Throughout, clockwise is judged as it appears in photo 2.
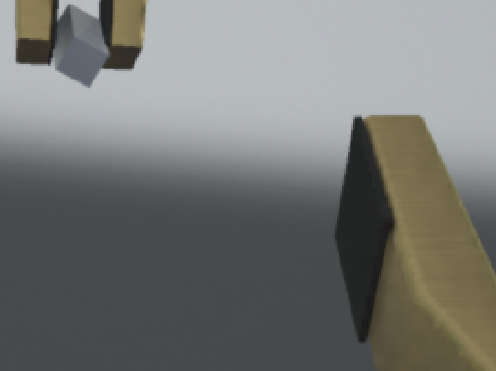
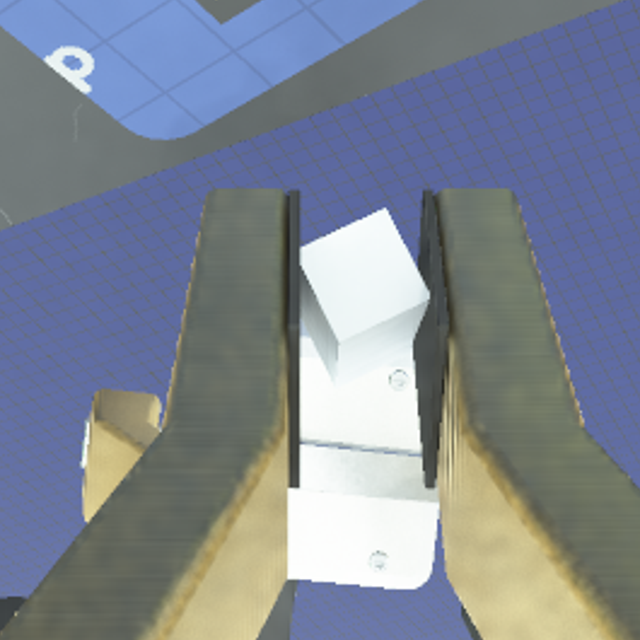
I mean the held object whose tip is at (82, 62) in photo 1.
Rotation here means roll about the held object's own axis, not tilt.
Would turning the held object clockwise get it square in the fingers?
Yes

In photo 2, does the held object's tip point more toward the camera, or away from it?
Away
